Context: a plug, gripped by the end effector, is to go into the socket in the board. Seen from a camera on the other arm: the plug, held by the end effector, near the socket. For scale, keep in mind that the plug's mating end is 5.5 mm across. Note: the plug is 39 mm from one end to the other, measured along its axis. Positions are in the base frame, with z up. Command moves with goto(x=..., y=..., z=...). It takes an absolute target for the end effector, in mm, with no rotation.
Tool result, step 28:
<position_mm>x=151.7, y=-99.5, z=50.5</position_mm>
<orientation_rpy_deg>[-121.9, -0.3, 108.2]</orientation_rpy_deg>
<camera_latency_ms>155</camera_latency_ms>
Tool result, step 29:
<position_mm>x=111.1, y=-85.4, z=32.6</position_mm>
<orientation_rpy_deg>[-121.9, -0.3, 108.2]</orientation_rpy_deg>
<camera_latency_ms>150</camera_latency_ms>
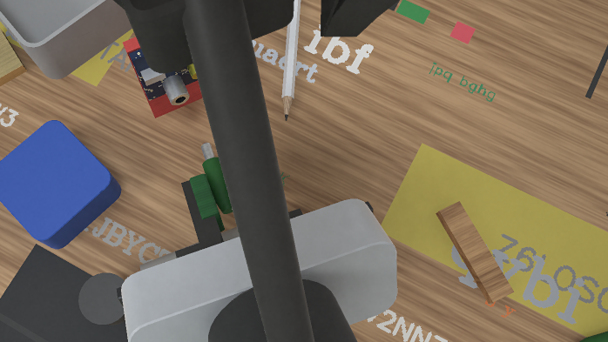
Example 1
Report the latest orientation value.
[-121.9, -0.3, 108.2]
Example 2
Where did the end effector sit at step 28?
x=151.7, y=-99.5, z=50.5
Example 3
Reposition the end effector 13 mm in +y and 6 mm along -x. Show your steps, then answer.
Now at x=111.1, y=-85.4, z=32.6
Move by x=-6.0, y=13.0, z=0.0
x: 111.1 - 6.0 = 105.1
y: -85.4 + 13.0 = -72.4
z: 32.6 + 0.0 = 32.6
=> goto(x=105.1, y=-72.4, z=32.6)
